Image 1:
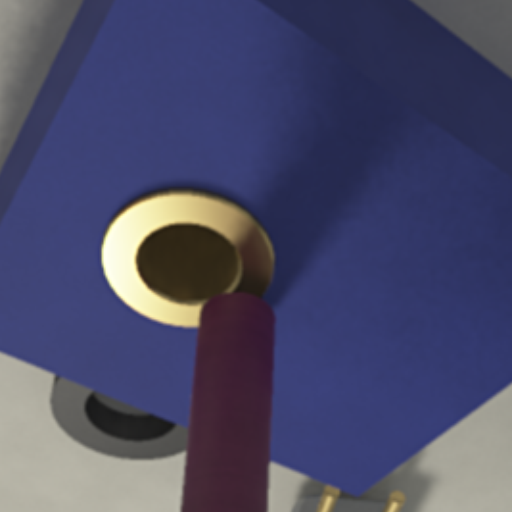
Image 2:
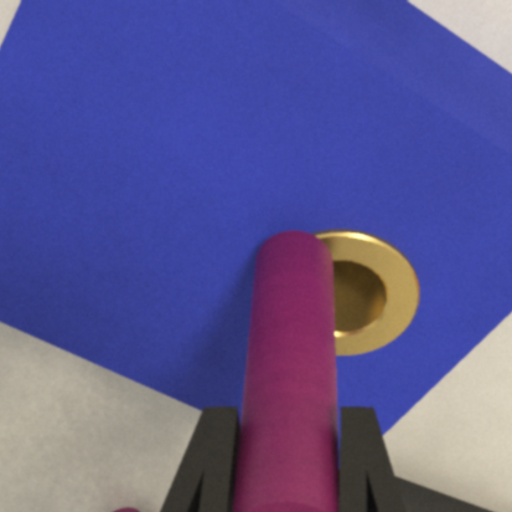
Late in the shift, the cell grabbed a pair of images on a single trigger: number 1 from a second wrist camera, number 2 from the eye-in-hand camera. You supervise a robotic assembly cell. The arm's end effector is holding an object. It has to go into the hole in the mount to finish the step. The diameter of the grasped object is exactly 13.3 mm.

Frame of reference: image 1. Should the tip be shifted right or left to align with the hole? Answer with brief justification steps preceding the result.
Tip at (237, 318), hole at (188, 266)
Gap along the axis ≈ 2.3 mm
Pushed straight in, it lands at (237, 308)
Its miss has a component of 51.7 px right
Scale that way ≈ 5.92 px/mm
Offset = 51.7 / 5.92 = 8.7 mm
So: Left
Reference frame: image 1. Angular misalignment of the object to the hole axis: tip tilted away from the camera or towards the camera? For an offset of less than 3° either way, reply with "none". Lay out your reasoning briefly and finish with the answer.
If it were straight, the object would be seen about 44° from end-on
It's seen about 50° from end-on
Its rear end leans 50 - 44 = 6° away from the camera, so its tip points towards the camera
So: Towards
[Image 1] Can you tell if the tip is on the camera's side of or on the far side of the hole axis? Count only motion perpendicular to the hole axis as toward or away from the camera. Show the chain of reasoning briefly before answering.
Image 1: tip at (237, 318), hole at (188, 266)
Image 2: tip at (294, 264), hole at (340, 299)
Let g be the gap along the axis, d the offset away from image 1's camera, and s the offset to the right in image 1
s ≈ 8.7 mm
In image 1 it looks 7.8 mm out along the axis: 0.66 g + 0.75 d - 0.03 s = 7.8
In image 2 it looks -5.8 mm out along the axis: 0.64 g - 0.77 d - 0.06 s = -5.8
Solving: g = 2.3 mm, d = 8.7 mm
So: Far side
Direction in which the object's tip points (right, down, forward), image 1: [0.03, -0.87, 0.49]
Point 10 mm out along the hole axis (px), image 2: (340, 336)
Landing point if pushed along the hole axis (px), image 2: (295, 256)
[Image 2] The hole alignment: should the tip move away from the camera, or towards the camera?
Away
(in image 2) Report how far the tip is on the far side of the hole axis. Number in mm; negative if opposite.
-9.1
